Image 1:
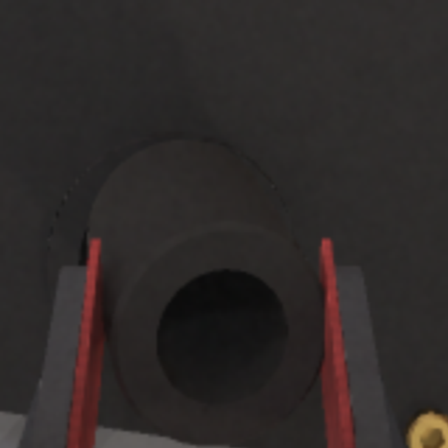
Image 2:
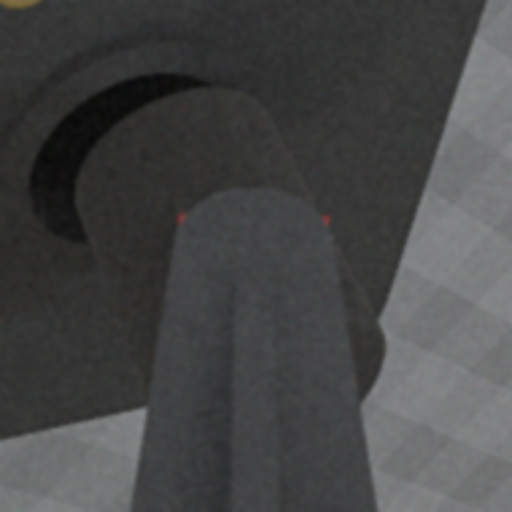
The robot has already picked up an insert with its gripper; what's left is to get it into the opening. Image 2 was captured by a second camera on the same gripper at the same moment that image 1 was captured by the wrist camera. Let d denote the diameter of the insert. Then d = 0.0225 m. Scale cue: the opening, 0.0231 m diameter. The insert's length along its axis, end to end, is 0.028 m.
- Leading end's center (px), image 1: (179, 232)
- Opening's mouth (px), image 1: (172, 262)
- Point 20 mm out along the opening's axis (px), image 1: (183, 331)
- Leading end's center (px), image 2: (176, 165)
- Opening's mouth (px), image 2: (133, 160)
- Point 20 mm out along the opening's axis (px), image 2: (205, 304)
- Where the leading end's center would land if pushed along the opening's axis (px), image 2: (170, 154)
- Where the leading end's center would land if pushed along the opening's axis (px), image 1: (178, 227)
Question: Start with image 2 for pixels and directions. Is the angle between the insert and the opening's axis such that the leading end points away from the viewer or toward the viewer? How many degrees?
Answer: 4° toward
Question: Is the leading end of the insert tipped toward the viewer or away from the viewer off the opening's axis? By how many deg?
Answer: 4° toward
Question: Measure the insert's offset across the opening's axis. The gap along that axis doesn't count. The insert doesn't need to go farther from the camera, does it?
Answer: No, it doesn't.
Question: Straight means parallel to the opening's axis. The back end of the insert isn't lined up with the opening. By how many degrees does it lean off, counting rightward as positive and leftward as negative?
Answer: -3°
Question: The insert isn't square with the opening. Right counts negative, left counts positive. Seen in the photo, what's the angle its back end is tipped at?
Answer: 3°
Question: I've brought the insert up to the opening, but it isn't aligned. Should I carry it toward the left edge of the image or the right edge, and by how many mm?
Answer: The left edge, 4 mm
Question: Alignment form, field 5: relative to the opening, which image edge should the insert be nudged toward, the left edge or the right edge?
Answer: Left edge
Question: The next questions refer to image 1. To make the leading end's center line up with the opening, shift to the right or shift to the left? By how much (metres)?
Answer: 0.001 m left
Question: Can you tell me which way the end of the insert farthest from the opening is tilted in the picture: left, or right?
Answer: Right
